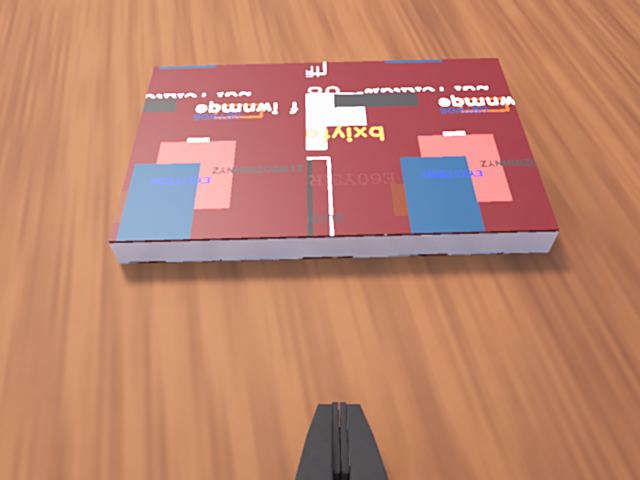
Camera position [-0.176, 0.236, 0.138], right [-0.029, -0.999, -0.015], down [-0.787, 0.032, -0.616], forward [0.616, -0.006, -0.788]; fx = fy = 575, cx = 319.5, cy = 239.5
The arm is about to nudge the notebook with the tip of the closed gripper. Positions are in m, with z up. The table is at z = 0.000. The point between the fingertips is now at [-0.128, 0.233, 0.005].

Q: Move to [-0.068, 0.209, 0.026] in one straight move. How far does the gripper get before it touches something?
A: All the way

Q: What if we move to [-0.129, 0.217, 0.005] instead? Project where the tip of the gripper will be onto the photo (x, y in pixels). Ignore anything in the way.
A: [406, 429]

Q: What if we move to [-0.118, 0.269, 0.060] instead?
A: [126, 259]

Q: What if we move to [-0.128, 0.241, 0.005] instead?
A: [303, 428]
